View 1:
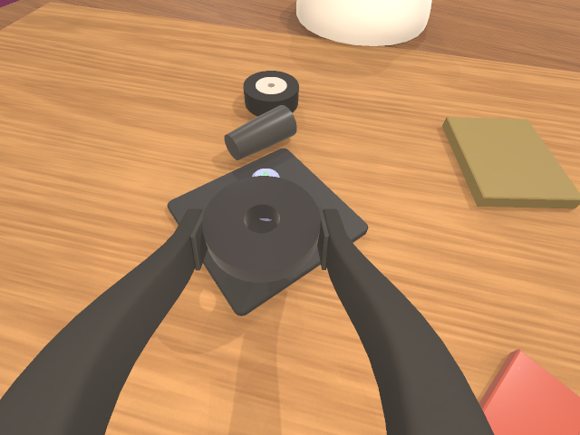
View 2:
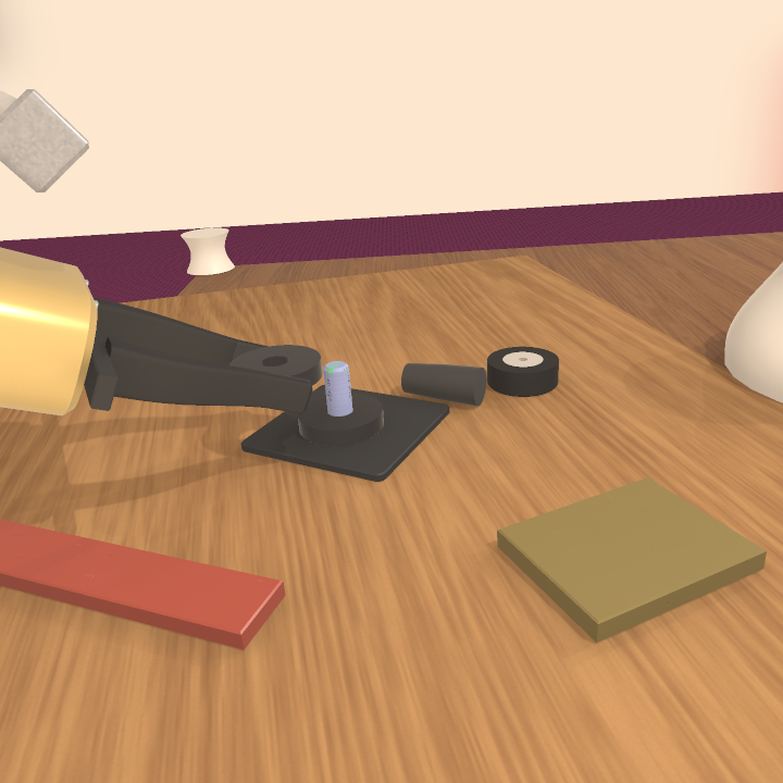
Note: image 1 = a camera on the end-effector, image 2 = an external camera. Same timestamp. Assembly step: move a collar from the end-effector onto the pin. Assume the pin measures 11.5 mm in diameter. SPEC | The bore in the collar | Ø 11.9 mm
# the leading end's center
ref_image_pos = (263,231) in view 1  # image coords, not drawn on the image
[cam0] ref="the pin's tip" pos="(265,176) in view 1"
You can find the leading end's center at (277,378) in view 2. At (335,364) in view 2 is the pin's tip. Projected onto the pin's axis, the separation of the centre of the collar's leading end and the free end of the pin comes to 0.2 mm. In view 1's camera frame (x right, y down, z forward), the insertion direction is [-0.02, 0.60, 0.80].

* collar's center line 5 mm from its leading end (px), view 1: (262,223)
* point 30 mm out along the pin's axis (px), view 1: (262,112)
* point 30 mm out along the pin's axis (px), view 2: (329,300)
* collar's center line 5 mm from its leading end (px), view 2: (275,367)
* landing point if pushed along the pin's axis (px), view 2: (277,378)
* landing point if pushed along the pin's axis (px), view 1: (263,232)
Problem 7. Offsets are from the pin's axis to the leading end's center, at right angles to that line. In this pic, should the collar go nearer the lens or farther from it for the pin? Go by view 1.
Farther
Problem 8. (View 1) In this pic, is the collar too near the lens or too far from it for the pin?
Too near
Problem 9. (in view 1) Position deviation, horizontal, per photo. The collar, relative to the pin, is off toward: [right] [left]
Left
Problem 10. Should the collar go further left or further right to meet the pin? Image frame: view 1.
right
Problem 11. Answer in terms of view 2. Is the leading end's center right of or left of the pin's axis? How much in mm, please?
left, 26 mm
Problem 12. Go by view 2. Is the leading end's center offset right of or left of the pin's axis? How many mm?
left, 26 mm
